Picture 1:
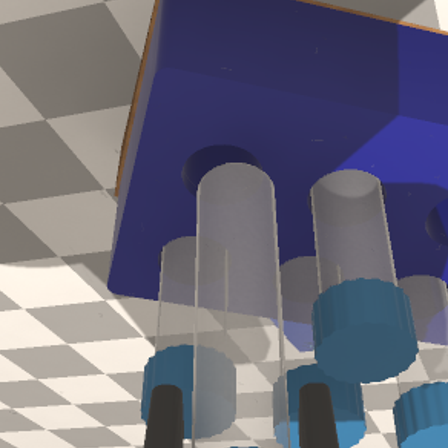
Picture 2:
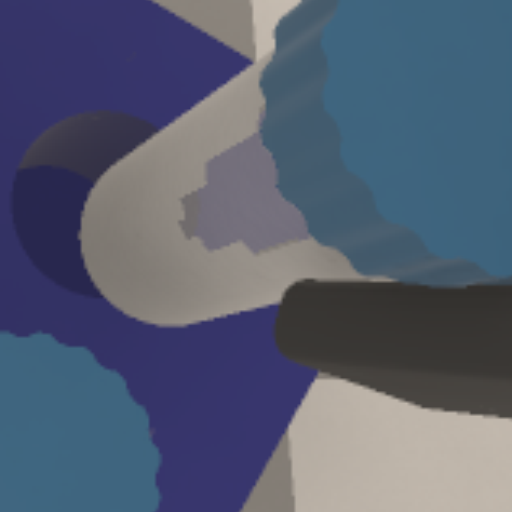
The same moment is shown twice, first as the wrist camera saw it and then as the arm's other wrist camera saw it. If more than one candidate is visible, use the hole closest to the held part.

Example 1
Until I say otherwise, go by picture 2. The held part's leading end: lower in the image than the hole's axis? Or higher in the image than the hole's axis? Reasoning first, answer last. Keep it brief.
Leading end at (166, 237), hole at (105, 204)
Gap along the axis ≈ 8.0 mm
Pushed straight in, it lands at (144, 248)
Its miss has a component of 43.9 px toward the bottom of the picture
Scale that way ≈ 12.0 px/mm
Offset = 43.9 / 12.0 = 3.7 mm
So: lower
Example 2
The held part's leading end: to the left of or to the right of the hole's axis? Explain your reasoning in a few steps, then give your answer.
Leading end at (166, 237), hole at (105, 204)
Gap along the axis ≈ 8.0 mm
Pushed straight in, it lands at (144, 248)
Its miss has a component of 38.5 px to the right
Scale that way ≈ 11.96 px/mm
Offset = 38.5 / 11.96 = 3.2 mm
So: right
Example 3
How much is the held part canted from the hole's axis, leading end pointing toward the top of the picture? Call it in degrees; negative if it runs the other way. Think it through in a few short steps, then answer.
Leading end at (166, 237)
50 mm back along its center line: (379, 139)
If it were straight, that would be at (383, 128)
The difference has a component of 10.7 px toward the bottom of the picture
At about 18.99 px/mm, that's 10.7 / 18.99 = 0.6 mm
Its rear end leans asin(0.6 / 50) = 1° that way, so its leading end points toward the top of the picture
So: 1
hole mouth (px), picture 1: (222, 175)
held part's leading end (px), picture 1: (235, 188)
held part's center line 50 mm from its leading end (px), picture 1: (240, 424)
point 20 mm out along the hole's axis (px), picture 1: (221, 251)
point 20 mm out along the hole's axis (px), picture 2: (158, 167)
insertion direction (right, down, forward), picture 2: [-0.06, 0.11, 0.99]
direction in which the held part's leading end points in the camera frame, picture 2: [-0.06, 0.10, 0.99]
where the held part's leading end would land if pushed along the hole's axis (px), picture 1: (235, 159)
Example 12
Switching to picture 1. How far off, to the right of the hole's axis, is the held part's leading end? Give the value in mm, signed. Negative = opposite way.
2.5
